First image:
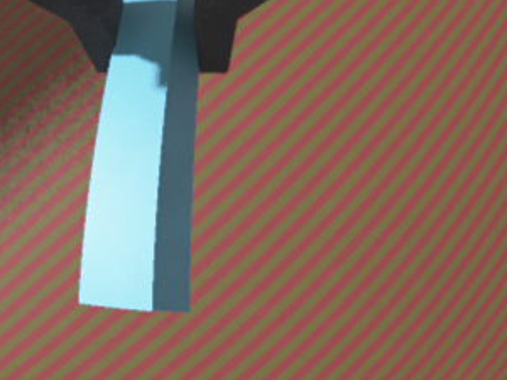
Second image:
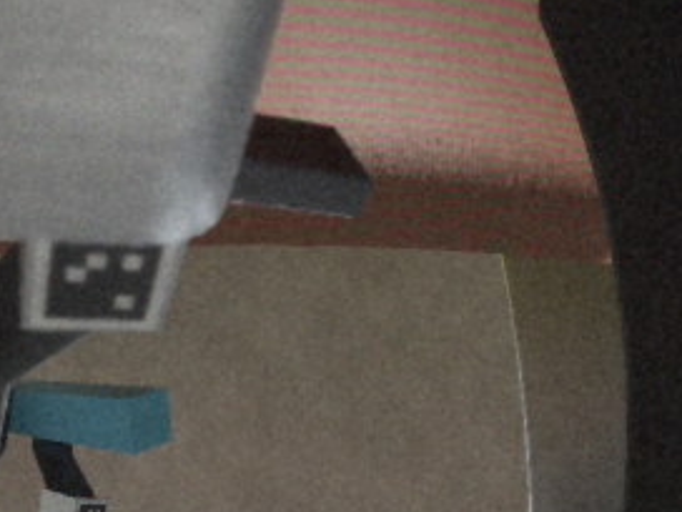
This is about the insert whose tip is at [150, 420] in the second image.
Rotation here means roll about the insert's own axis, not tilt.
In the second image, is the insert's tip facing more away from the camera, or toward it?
toward

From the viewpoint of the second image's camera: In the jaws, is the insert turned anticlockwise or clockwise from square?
anticlockwise

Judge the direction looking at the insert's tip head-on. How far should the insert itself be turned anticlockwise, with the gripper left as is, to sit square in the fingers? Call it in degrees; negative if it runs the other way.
-19

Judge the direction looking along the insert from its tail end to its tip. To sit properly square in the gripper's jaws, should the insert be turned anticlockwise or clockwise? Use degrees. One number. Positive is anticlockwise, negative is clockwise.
19
